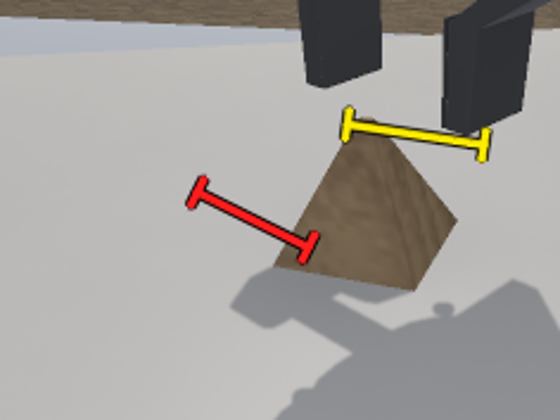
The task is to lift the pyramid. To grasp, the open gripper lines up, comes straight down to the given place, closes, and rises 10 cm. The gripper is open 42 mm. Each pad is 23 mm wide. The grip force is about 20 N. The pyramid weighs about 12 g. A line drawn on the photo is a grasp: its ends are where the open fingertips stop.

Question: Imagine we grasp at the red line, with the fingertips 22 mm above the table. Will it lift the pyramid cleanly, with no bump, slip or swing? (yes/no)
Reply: no
